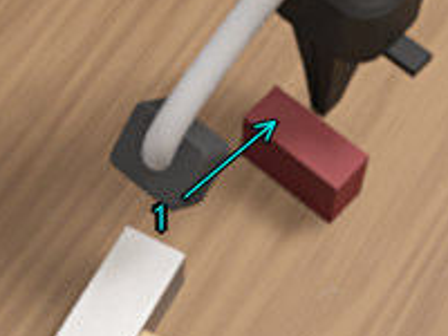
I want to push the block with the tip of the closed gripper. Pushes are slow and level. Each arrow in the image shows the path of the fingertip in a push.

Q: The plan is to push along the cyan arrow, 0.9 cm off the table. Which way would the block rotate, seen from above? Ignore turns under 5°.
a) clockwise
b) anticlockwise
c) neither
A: a
